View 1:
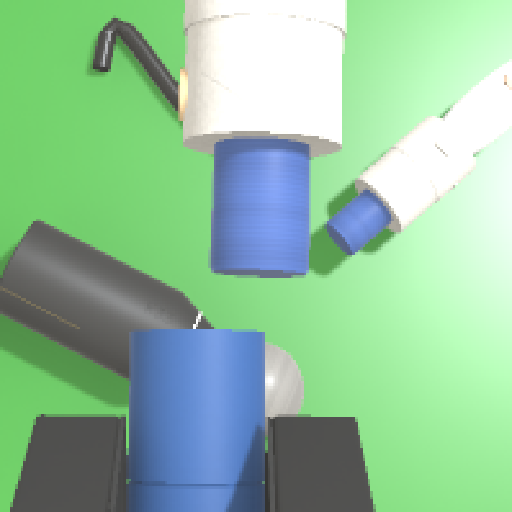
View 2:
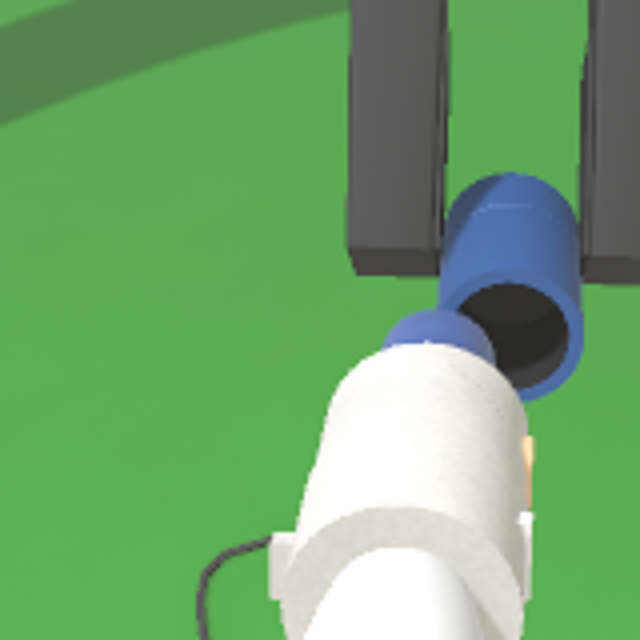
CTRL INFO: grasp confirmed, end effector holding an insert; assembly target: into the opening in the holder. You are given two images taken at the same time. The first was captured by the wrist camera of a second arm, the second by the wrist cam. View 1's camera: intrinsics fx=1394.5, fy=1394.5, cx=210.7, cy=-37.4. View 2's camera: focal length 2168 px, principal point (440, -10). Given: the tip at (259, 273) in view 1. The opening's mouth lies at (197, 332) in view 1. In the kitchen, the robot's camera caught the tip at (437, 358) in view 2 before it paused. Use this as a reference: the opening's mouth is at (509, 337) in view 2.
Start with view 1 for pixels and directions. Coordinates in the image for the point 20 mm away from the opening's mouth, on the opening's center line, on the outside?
(198, 158)

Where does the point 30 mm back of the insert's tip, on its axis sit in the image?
(265, 22)

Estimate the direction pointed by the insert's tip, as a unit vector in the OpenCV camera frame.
[-0.03, 0.96, -0.29]

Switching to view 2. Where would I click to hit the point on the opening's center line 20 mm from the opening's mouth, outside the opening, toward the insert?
(507, 436)

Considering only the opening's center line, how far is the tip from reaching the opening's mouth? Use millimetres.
7 mm

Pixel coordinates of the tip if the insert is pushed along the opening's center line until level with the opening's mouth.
(440, 328)

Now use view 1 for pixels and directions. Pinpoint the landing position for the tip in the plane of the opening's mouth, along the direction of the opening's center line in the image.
(259, 332)

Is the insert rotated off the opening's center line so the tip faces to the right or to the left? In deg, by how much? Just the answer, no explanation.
Left, 1.7°

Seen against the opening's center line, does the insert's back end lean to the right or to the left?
Right

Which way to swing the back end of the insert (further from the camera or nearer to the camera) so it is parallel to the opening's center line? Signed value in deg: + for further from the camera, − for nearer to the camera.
+0.1
